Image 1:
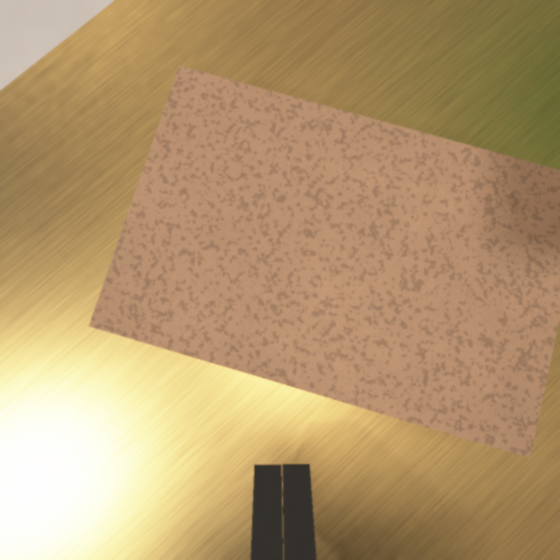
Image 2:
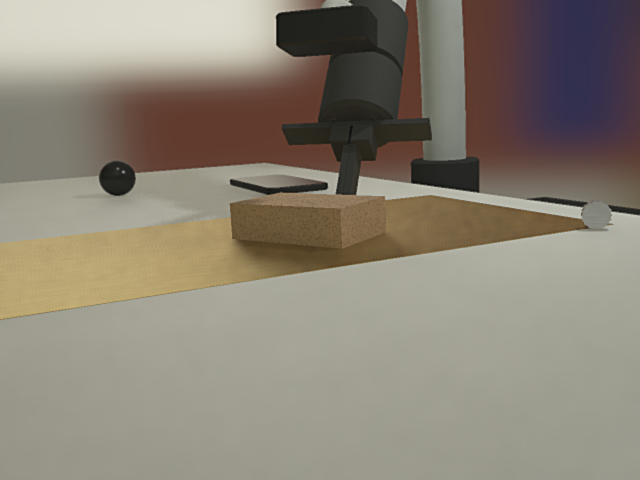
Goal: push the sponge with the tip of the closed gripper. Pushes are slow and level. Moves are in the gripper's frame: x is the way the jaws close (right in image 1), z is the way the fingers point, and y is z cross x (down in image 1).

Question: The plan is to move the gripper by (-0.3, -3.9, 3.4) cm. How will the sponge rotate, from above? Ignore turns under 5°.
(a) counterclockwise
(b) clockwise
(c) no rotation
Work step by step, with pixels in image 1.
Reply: The push goes from (282, 490) to (266, 259).
In image 1, it goes mostly up.
The center of mass is at (337, 261).
The push's line passes left of the center of mass.
Pushing up, left of the center of mass, turns it clockwise.
Answer: b
